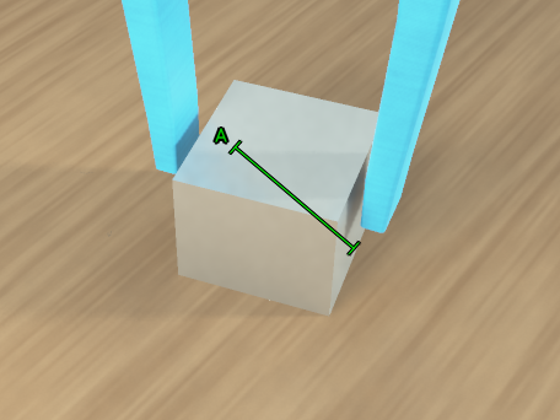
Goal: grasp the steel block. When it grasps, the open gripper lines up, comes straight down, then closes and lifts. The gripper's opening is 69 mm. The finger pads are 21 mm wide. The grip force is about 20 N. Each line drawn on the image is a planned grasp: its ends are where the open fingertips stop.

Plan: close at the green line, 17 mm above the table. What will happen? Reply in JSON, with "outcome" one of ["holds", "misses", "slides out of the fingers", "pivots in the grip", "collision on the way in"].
{"outcome": "collision on the way in"}
